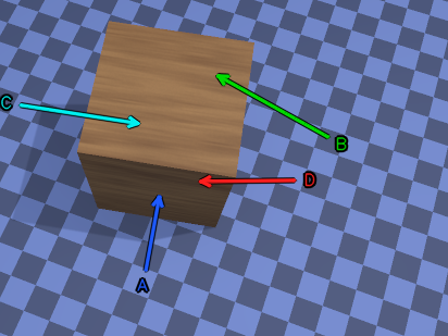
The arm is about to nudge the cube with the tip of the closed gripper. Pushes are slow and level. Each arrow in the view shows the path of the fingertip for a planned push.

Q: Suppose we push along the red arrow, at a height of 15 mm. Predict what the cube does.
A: It slides, and turns clockwise by about 30° (seen from above).

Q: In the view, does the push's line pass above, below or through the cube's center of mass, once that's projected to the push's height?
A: Below it

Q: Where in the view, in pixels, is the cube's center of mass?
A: [167, 134]

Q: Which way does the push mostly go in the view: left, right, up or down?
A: left

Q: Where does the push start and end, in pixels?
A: From [294, 180] to [201, 181]
